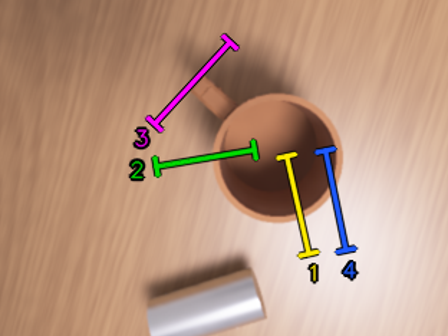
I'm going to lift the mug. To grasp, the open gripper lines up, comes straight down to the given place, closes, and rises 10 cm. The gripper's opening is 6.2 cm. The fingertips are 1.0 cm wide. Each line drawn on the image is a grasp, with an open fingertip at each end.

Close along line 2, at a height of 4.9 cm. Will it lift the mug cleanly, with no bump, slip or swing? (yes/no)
yes
